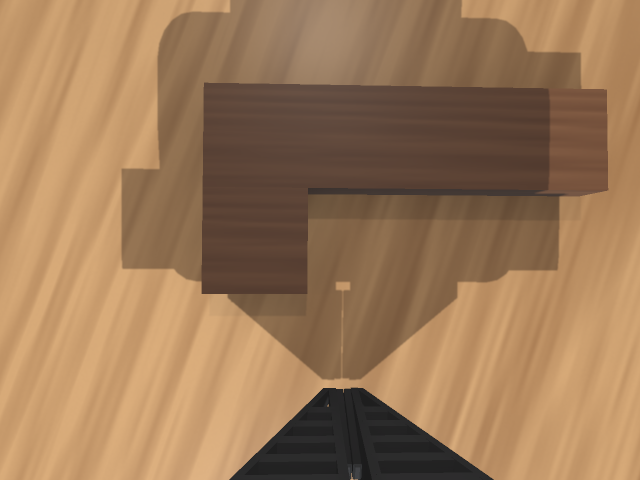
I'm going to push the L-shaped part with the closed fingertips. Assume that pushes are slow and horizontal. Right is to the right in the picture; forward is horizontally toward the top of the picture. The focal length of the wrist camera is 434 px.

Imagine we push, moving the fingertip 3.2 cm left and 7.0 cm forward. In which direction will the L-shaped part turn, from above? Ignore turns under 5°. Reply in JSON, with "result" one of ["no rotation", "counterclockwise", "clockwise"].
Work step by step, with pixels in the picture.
The push goes from (342, 394) to (221, 132).
In the picture, it goes mostly up.
The center of mass is at (373, 163).
The push's line passes left of the center of mass.
Pushing up, left of the center of mass, turns it clockwise.
Answer: {"result": "clockwise"}

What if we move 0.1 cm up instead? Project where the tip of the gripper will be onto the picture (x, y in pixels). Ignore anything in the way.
(343, 395)
